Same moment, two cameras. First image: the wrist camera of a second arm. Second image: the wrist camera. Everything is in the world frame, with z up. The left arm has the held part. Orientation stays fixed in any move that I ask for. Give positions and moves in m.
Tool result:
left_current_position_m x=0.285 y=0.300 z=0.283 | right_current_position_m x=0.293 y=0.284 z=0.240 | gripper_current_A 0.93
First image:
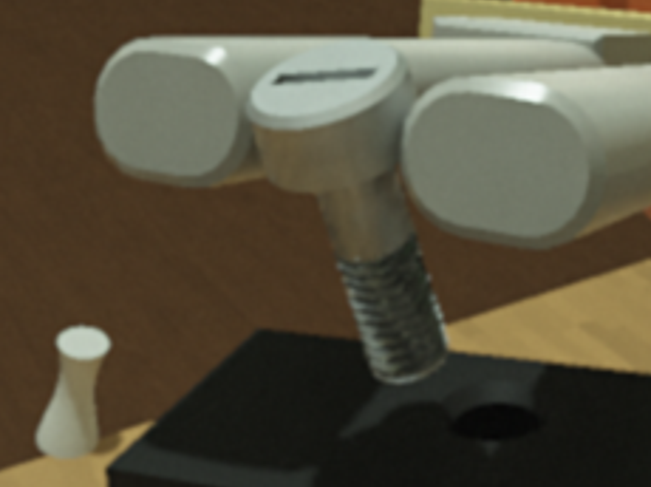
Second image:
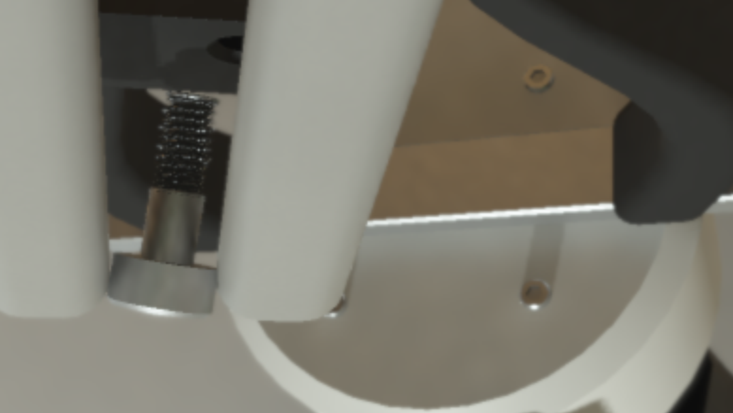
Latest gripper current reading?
0.93 A
